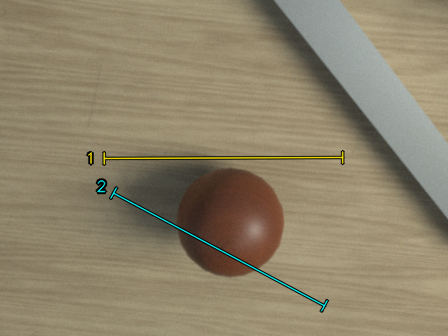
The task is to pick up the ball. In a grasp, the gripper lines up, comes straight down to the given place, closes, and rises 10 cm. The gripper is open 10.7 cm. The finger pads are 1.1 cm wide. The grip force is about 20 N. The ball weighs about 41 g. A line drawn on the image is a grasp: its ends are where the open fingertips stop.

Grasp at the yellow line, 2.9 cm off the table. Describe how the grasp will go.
The fingers miss it, and close on air.
